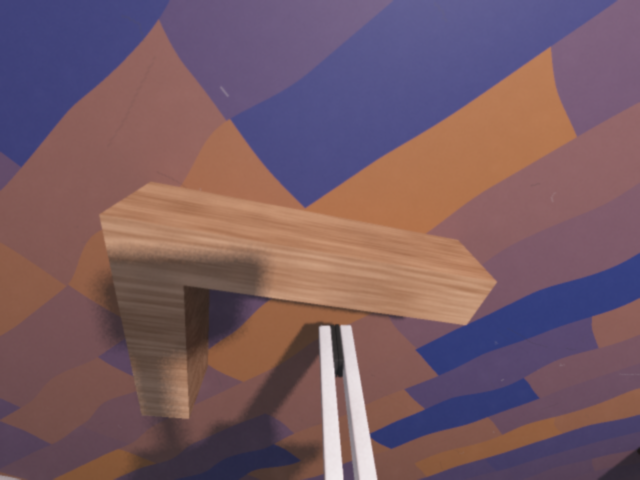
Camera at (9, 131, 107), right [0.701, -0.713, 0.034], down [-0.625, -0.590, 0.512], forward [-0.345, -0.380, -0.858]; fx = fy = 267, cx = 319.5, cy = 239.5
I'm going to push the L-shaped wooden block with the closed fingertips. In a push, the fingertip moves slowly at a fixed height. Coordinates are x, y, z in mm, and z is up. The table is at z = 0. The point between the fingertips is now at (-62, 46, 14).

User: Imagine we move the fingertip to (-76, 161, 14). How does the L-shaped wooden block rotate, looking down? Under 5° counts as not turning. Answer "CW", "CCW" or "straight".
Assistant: straight
